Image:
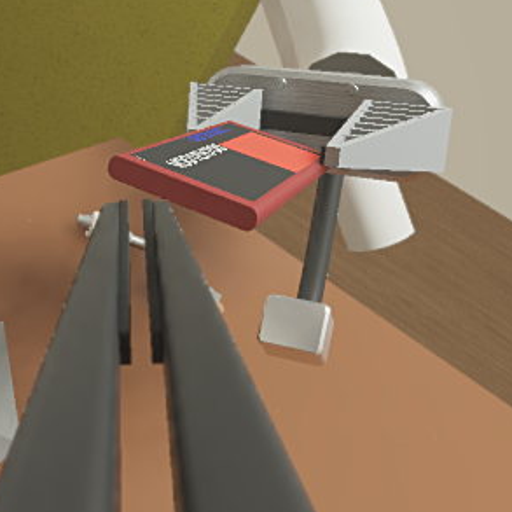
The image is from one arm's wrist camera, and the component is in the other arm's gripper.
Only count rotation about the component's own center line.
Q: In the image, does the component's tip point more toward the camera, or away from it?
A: toward

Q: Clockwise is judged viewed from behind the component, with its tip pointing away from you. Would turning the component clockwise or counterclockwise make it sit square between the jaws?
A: clockwise
